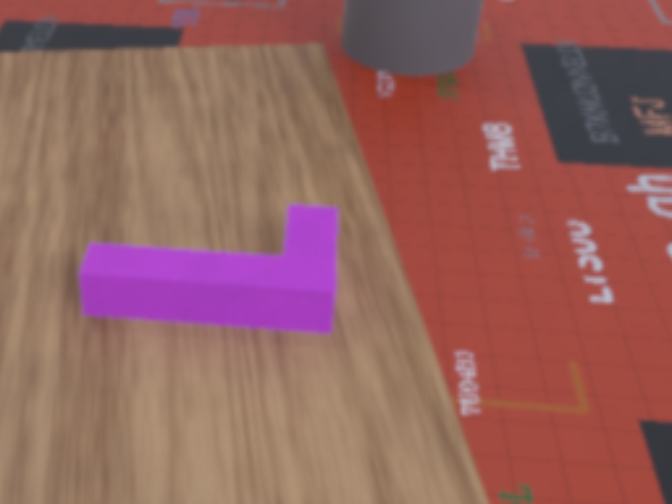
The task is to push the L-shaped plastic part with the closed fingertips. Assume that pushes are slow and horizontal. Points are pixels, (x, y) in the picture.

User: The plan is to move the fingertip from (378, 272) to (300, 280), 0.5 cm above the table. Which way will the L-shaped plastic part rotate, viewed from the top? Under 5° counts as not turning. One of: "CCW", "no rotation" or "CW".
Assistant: no rotation
